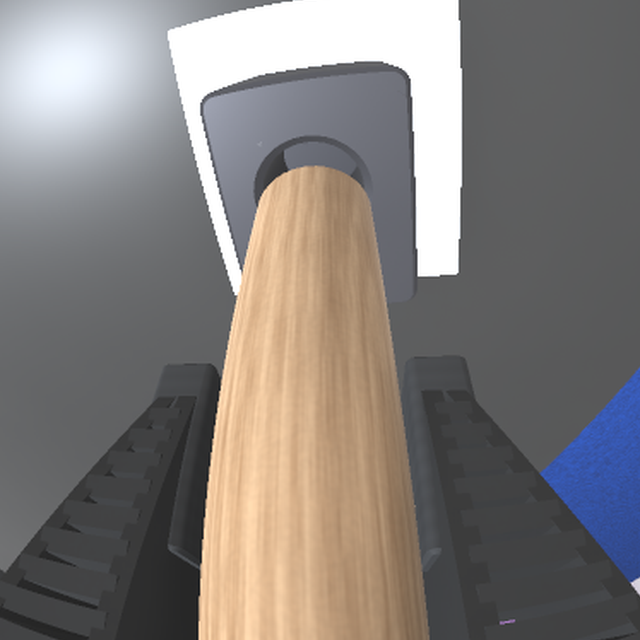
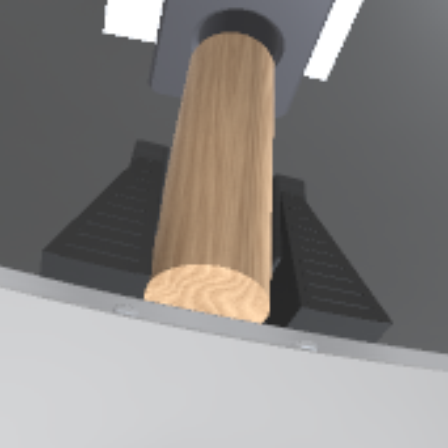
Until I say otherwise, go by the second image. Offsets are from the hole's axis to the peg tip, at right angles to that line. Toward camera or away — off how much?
1.4 mm toward the camera.
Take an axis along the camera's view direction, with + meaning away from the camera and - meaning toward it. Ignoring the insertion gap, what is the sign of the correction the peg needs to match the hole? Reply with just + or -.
+
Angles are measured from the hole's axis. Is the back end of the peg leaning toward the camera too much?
Yes
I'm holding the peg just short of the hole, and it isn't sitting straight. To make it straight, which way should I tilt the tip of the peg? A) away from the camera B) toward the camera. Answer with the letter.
B
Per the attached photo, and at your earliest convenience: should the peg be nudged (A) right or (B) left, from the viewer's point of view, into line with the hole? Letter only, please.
A
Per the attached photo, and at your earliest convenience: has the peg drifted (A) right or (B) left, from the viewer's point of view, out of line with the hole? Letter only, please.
B
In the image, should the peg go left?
No
